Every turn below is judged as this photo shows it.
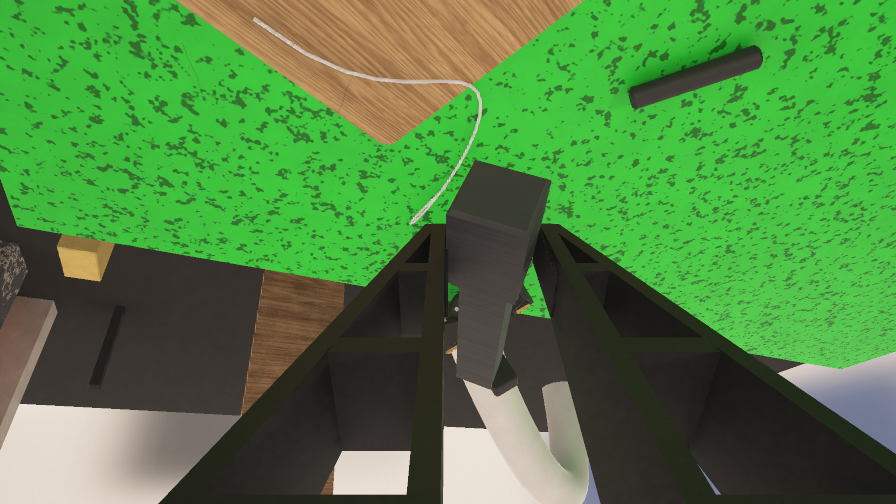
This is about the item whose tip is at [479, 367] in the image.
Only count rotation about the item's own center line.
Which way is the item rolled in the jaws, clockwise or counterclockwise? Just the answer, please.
Clockwise

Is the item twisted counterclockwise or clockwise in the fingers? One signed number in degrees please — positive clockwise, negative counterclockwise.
22
